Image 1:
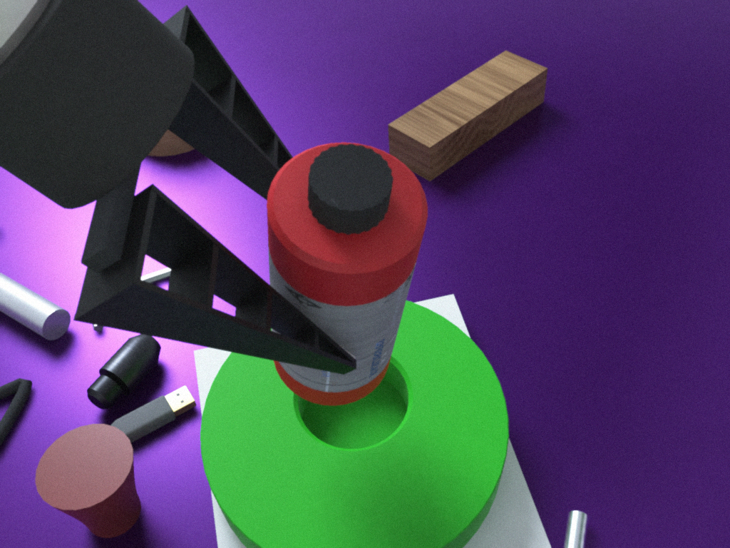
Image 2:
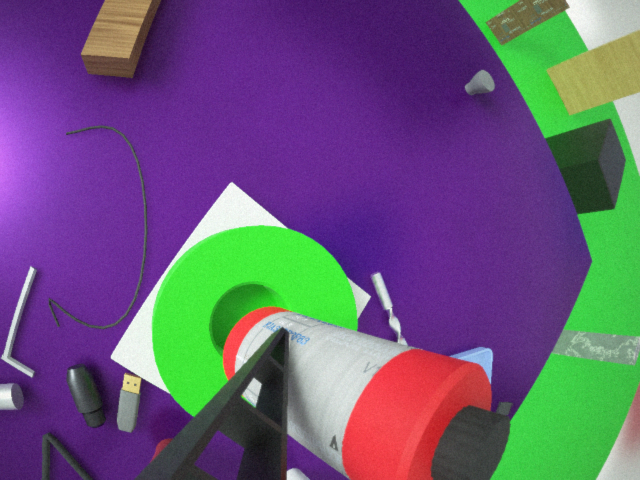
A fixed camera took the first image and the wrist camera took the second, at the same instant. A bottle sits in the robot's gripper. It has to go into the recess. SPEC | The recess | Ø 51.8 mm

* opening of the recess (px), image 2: [253, 325]
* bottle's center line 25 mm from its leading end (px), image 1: [334, 325]
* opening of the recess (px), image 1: [353, 395]
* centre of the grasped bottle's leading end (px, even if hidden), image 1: [331, 352]
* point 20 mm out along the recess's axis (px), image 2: [263, 333]
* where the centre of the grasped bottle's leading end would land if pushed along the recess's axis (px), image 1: [337, 396]
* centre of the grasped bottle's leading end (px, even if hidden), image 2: [266, 353]
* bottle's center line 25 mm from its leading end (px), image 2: [293, 368]
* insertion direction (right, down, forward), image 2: [-0.47, 0.00, 0.88]
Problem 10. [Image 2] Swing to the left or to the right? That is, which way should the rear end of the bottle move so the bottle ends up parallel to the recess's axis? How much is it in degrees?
10° left
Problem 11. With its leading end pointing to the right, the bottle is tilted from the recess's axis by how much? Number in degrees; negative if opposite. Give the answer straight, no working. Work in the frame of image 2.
-10
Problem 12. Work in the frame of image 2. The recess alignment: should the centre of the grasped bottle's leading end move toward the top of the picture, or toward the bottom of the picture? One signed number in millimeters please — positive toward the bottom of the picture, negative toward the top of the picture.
-5.0
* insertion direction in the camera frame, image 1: [0.04, 0.61, 0.79]
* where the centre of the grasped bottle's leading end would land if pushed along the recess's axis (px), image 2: [245, 334]
